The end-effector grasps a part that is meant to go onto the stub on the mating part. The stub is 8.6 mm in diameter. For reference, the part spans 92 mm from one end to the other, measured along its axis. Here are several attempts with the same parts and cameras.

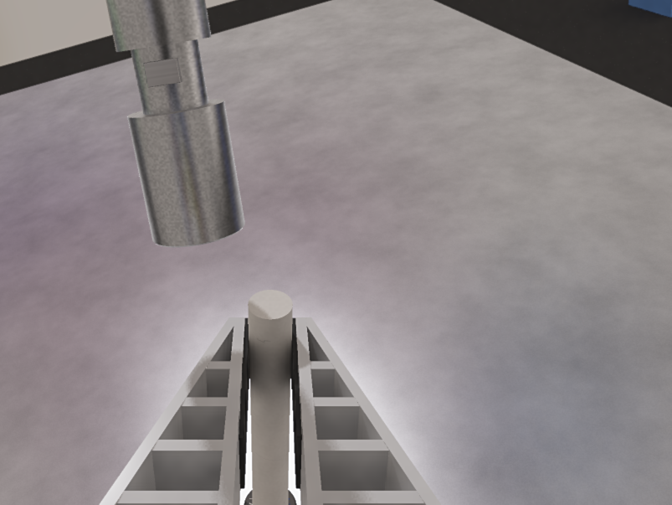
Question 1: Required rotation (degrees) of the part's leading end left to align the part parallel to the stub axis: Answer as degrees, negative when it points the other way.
8
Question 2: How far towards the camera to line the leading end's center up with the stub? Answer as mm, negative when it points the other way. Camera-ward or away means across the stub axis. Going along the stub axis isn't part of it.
9.4
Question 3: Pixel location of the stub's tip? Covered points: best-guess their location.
[270, 304]
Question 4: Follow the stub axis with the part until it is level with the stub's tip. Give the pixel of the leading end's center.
[202, 276]

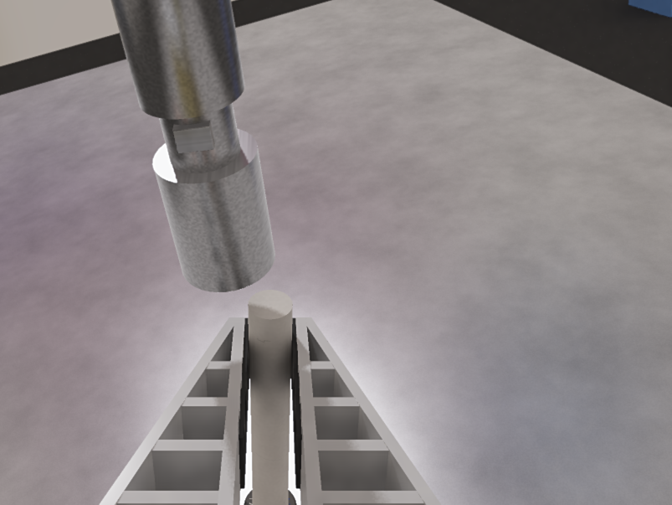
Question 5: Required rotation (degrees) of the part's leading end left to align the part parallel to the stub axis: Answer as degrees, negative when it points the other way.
8
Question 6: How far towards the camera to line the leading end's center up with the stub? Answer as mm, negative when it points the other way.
4.4
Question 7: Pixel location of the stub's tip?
[270, 304]
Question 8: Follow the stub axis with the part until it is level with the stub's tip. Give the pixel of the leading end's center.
[229, 290]
